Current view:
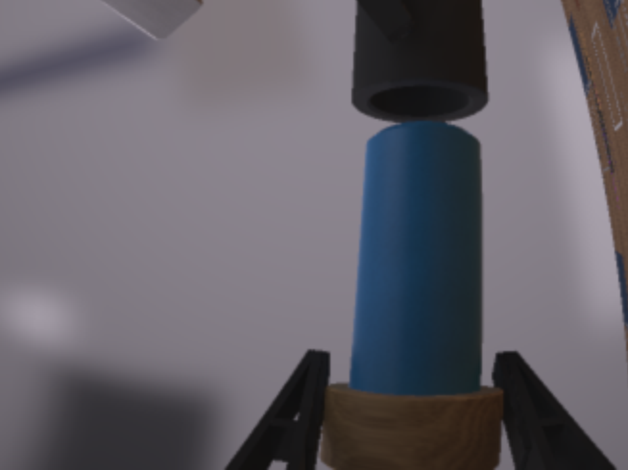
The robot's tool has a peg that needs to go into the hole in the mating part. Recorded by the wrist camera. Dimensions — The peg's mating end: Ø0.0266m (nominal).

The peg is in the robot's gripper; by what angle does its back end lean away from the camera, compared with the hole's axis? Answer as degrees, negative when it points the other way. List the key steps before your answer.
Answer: If it were straight, the peg would be seen about 75° from end-on
It's seen about 68° from end-on
Its back end leans 75 - 68 = 7° toward the camera, so its tip points away from the camera
=> -7
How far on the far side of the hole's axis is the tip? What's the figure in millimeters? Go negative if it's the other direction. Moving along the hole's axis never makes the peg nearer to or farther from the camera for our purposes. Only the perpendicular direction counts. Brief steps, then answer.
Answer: Tip at (423, 140), hole at (419, 104)
Gap along the axis ≈ 13.9 mm
Pushed straight in, it lands at (423, 84)
Its miss has a component of 19.8 px toward the camera
Scale that way ≈ 1.34 px/mm
Offset = 19.8 / 1.34 = 14.8 mm
=> -14.8
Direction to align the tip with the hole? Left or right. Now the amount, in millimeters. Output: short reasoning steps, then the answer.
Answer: Tip at (423, 140), hole at (419, 104)
Gap along the axis ≈ 13.9 mm
Pushed straight in, it lands at (423, 84)
Its miss has a component of 3.5 px right
Scale that way ≈ 3.93 px/mm
Offset = 3.5 / 3.93 = 0.9 mm
=> left, 0.9 mm
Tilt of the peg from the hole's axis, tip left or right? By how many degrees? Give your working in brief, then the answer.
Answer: Tip at (423, 140)
50 mm back along its center line: (416, 360)
If it were straight, that would be at (418, 358)
The difference has a component of 1.7 px left
At about 4.81 px/mm, that's 1.7 / 4.81 = 0.4 mm
Its back end leans asin(0.4 / 50) = 0° that way
=> 0°
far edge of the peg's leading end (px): (423, 156)
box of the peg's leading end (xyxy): [375, 121, 471, 156]
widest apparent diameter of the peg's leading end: 97 px
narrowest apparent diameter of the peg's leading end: 36 px
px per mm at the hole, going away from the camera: 1.2
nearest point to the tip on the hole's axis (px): (419, 155)
